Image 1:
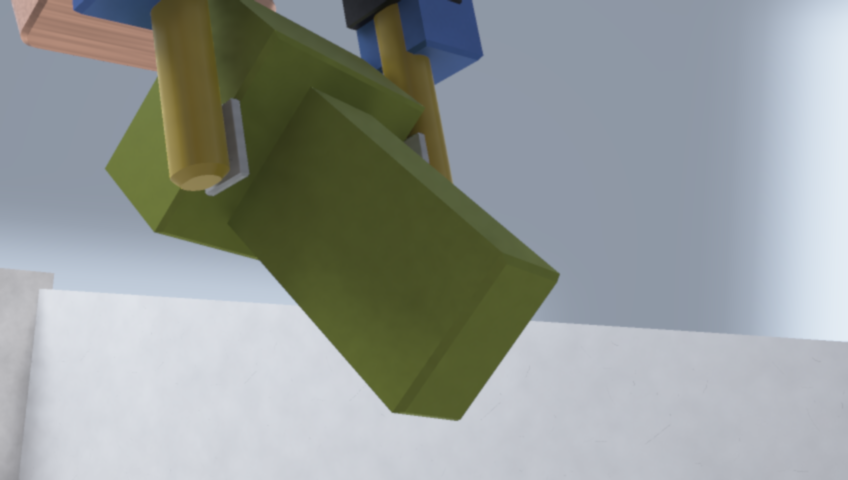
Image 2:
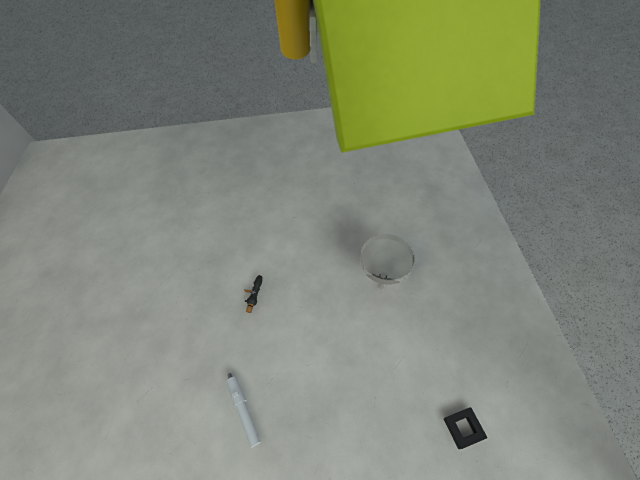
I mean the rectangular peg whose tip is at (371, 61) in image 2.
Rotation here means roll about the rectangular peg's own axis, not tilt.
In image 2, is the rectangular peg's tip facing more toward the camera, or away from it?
Away

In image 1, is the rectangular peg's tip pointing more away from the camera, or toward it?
Toward

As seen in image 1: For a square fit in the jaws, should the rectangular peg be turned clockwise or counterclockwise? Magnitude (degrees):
Counterclockwise, 11.0 degrees

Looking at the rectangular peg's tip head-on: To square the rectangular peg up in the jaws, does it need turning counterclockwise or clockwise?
Counterclockwise

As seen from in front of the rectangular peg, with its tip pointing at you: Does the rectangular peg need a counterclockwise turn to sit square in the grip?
Yes

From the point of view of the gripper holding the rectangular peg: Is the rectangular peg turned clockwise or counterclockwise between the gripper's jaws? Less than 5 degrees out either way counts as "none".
Counterclockwise
